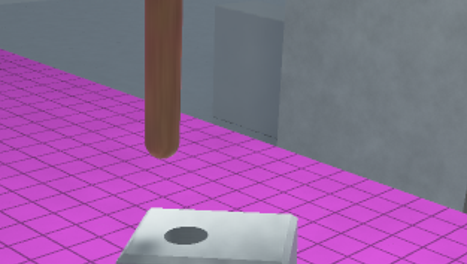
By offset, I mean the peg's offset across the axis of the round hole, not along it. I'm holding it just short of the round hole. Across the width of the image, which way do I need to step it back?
To the right.
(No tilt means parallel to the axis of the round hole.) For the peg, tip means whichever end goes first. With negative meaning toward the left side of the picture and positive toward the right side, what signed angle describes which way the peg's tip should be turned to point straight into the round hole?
+4°
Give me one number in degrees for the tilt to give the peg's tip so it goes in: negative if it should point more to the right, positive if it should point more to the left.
-4°
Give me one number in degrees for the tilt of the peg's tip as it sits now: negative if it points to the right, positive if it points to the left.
+4°
